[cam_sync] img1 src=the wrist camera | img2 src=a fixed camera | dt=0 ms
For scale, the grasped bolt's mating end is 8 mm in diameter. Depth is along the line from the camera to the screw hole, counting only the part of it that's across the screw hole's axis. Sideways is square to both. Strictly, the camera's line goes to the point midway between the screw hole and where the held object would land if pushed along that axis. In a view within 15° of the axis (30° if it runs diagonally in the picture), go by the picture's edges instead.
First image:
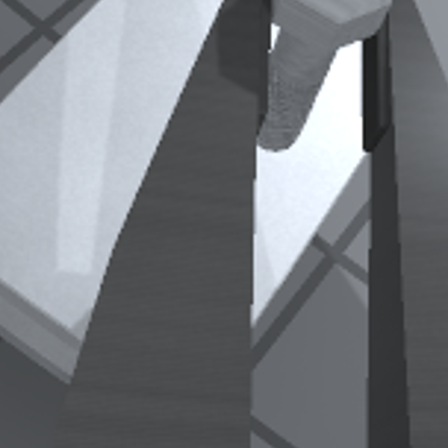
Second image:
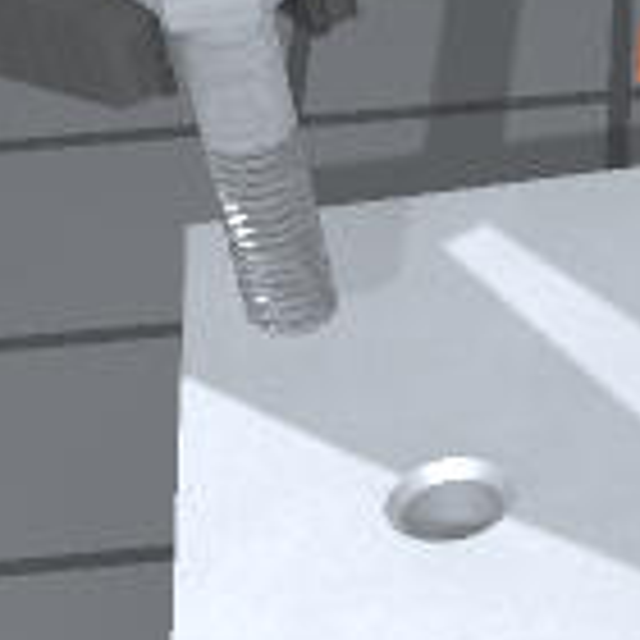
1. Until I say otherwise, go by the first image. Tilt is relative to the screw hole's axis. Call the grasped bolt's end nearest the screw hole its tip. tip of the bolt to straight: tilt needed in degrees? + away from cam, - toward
-2°

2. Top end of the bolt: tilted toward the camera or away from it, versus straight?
Toward

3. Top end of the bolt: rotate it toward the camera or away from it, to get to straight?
Away

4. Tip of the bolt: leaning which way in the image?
Right

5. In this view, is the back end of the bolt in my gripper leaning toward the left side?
Yes

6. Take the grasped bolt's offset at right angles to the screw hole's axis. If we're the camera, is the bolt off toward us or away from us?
toward us

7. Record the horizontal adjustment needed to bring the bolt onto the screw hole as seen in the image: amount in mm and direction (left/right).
8 mm left
